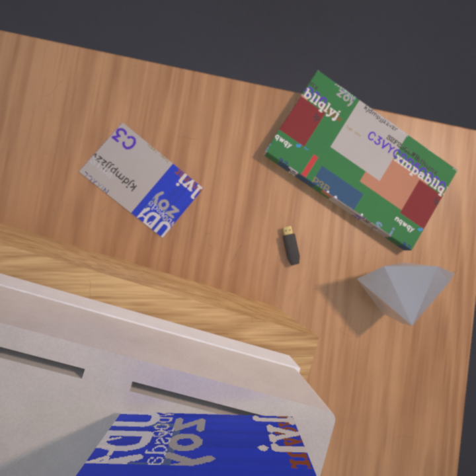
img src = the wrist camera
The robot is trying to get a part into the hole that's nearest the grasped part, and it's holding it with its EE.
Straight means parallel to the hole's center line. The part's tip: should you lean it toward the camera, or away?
toward
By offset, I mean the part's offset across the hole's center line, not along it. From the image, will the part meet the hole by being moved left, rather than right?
No
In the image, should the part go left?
No
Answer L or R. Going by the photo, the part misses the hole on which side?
L
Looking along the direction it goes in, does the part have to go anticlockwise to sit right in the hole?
No
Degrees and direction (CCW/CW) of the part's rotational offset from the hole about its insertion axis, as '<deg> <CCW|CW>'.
14.9 CCW
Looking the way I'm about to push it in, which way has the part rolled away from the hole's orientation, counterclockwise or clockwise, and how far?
Counterclockwise, 14.9°.
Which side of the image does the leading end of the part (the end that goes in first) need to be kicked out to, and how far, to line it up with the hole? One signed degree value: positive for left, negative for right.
5.3°
